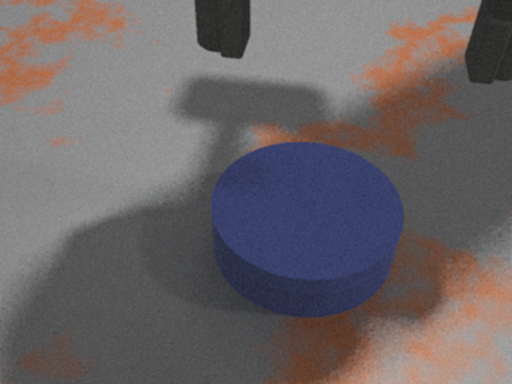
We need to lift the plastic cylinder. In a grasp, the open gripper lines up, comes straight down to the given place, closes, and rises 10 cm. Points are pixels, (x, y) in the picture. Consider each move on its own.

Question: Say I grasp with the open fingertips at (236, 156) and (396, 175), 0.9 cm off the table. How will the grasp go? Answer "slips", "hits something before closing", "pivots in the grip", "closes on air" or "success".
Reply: slips

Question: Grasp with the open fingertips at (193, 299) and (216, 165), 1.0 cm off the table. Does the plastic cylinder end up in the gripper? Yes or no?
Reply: No
